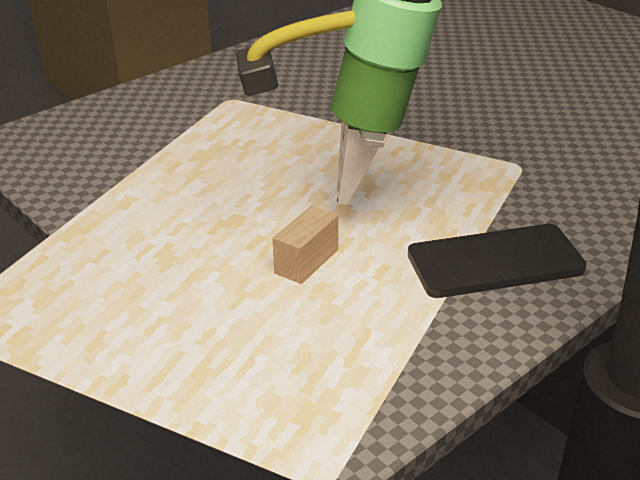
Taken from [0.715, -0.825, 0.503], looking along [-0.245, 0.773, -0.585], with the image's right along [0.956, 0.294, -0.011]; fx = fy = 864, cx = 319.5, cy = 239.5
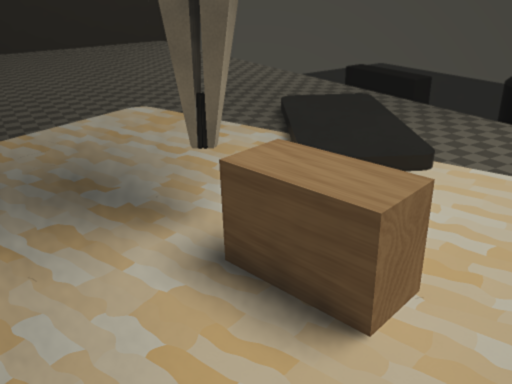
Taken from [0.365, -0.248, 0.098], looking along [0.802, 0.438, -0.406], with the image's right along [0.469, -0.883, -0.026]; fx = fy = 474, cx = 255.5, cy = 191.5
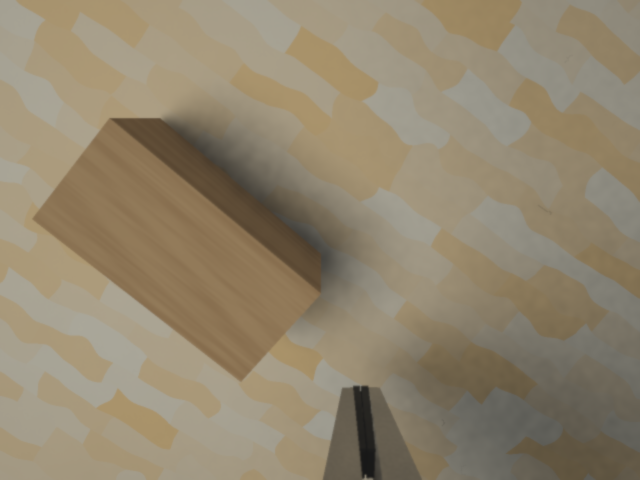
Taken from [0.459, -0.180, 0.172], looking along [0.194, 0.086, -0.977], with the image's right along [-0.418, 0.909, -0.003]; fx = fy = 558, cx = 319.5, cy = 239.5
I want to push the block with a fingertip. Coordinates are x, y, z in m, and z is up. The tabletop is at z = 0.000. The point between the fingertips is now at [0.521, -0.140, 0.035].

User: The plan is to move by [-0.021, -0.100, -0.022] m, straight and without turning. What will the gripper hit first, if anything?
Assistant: The block
